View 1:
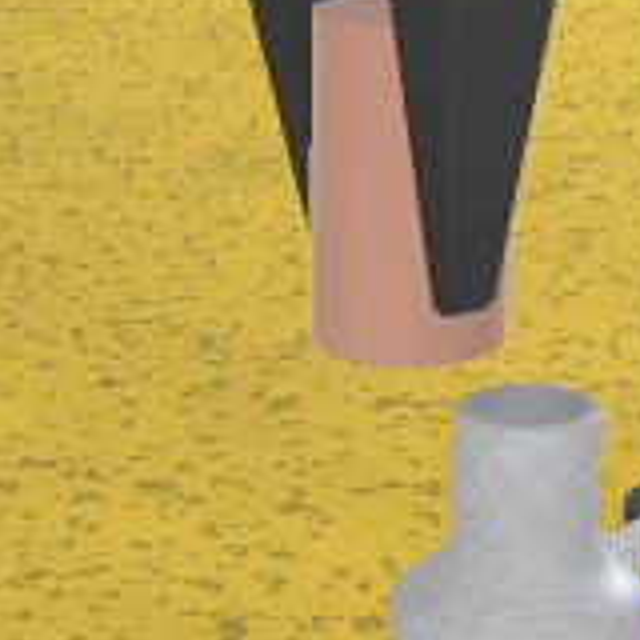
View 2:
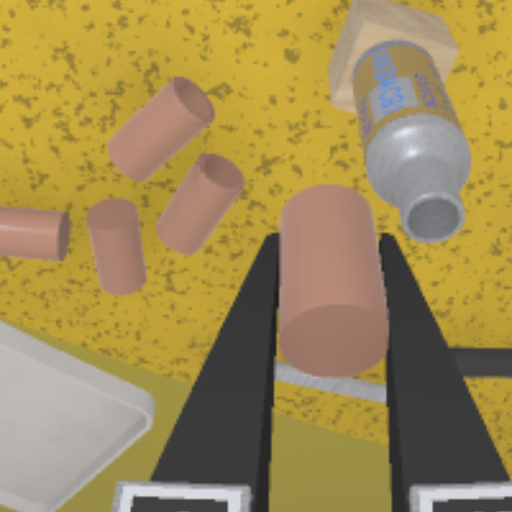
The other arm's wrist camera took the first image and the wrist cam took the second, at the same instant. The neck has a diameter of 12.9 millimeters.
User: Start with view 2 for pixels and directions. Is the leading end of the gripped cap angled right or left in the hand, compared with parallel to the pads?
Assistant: left
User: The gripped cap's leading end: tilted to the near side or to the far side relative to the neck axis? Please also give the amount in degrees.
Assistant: 0°
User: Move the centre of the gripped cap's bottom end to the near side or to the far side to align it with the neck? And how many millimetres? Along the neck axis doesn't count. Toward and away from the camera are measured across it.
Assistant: 4.5 mm to the far side
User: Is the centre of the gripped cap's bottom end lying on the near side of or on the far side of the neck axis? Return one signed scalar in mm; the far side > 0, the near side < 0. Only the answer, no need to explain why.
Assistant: -4.5
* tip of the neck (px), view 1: (526, 405)
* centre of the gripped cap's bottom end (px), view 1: (407, 338)
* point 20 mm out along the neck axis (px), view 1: (534, 182)
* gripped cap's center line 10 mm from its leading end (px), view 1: (409, 235)
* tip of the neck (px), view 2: (433, 219)
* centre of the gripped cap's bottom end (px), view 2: (327, 220)
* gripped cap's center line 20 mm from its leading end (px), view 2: (332, 293)
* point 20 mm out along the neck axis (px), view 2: (452, 290)
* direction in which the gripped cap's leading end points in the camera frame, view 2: [-0.05, -0.70, 0.71]
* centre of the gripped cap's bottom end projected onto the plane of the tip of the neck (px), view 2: (326, 219)
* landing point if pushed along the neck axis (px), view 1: (407, 342)
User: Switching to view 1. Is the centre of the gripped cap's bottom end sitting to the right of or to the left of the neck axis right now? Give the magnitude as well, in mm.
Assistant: 10.7 mm left
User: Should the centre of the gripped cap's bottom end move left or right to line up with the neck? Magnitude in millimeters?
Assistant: 10.7 mm right
